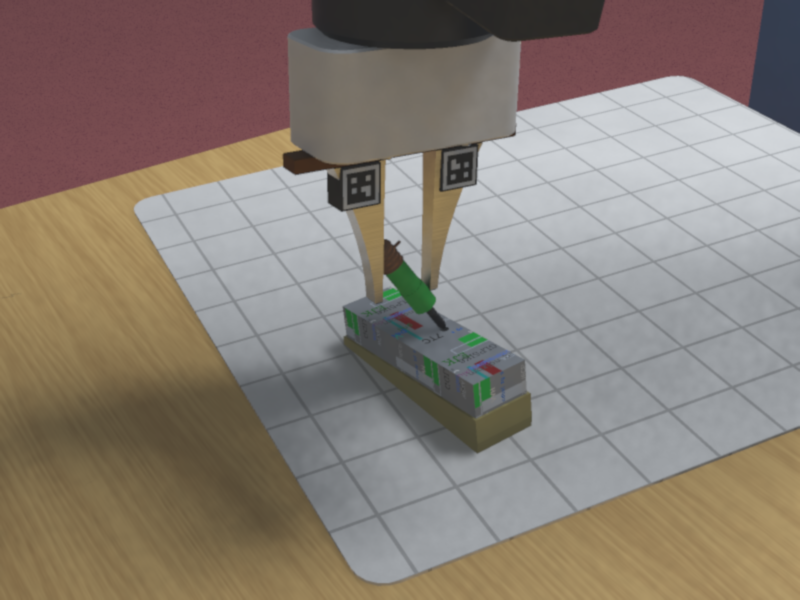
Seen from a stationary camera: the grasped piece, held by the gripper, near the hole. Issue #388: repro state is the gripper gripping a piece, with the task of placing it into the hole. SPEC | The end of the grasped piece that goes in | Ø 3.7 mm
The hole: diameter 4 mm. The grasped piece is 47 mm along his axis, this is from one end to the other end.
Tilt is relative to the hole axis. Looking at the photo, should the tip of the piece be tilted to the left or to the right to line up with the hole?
To the left.
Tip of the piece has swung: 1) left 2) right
2
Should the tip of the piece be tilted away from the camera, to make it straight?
No
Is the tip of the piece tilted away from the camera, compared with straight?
Yes
